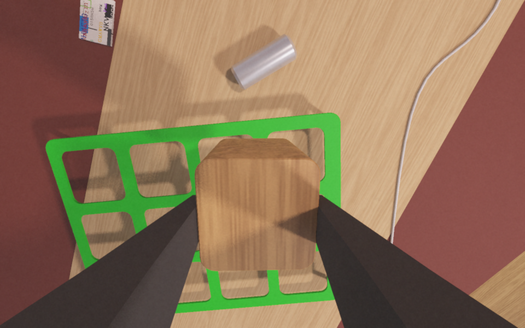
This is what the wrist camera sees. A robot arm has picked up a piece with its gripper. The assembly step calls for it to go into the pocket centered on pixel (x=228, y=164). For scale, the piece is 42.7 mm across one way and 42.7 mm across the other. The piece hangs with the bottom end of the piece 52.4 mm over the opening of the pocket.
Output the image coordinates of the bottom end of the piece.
[254, 175]

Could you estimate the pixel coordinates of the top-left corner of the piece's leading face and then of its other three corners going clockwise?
[216, 138], [292, 138], [290, 208], [219, 209]

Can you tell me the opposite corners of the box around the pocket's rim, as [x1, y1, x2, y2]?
[196, 133, 258, 192]

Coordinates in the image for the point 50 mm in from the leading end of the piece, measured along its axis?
[257, 209]

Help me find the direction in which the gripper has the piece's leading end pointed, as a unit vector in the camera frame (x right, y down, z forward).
[-0.03, -0.24, 0.97]

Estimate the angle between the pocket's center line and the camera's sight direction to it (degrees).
16 deg

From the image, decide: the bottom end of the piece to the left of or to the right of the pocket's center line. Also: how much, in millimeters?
right, 21 mm

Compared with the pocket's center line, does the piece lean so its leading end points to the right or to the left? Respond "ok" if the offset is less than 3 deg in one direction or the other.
ok

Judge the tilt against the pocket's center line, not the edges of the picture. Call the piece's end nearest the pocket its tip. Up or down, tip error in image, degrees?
Down 2°

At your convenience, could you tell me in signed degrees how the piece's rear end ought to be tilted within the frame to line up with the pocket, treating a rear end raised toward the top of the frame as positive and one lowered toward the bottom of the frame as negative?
-2°

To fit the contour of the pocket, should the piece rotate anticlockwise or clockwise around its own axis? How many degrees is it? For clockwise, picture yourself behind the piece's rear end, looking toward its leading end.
anticlockwise, 5 deg

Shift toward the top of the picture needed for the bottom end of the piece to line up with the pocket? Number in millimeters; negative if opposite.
-7

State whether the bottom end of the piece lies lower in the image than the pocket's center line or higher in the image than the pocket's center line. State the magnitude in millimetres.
higher, 7 mm
